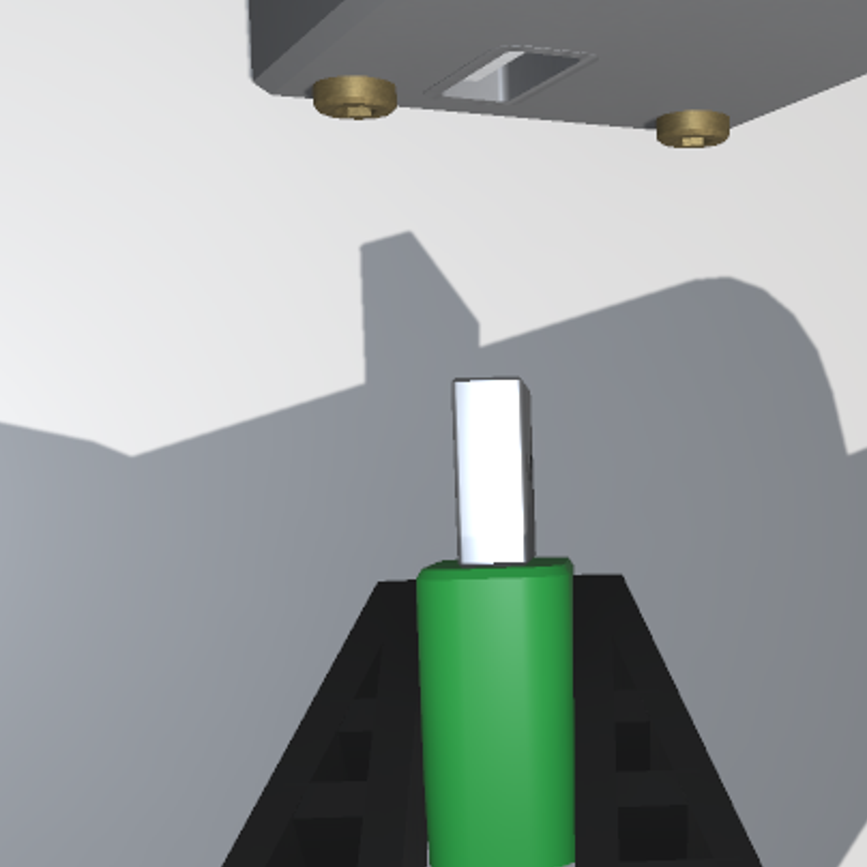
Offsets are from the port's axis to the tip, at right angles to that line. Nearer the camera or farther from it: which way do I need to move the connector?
Farther from it.
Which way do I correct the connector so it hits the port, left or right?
right
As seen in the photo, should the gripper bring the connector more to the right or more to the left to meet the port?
It should bring it more to the right.
